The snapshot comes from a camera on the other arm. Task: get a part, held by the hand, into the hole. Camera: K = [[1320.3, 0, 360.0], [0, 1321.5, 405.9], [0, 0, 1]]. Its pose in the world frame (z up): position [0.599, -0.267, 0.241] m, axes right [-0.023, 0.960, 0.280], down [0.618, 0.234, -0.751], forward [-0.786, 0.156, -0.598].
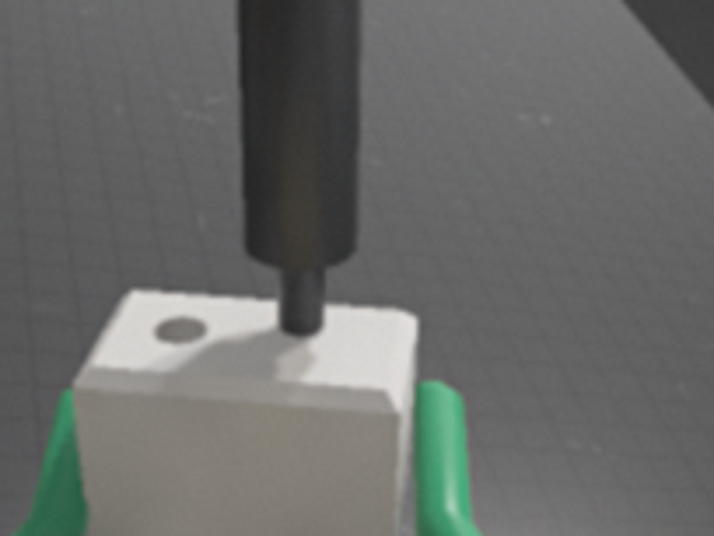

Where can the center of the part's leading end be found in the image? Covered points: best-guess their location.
(301, 326)

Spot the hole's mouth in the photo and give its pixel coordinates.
(179, 330)

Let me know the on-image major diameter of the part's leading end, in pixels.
48 px

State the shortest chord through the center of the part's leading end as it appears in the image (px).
23 px

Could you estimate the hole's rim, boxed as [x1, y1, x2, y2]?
[152, 316, 207, 343]

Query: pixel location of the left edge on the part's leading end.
(277, 326)

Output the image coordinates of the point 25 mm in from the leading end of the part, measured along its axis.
(299, 66)

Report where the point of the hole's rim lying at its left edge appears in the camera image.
(152, 330)

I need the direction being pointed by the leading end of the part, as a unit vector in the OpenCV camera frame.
[-0.02, 0.84, 0.54]

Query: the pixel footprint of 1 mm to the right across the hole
10.7

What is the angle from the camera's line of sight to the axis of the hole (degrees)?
61°

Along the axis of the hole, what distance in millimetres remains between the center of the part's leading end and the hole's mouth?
0.1 mm

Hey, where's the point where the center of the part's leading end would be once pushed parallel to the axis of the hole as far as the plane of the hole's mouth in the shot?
(301, 327)

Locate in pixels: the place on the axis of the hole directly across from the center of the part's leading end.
(179, 328)

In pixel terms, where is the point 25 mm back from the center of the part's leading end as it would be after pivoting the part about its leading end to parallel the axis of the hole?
(299, 66)

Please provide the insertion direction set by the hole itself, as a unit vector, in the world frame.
[0.09, 0.26, -0.96]

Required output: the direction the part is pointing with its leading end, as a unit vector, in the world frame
[0.09, 0.26, -0.96]

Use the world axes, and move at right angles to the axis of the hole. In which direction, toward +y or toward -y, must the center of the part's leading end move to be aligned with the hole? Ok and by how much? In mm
-y, 11.0 mm

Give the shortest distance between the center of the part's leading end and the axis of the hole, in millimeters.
11.4 mm
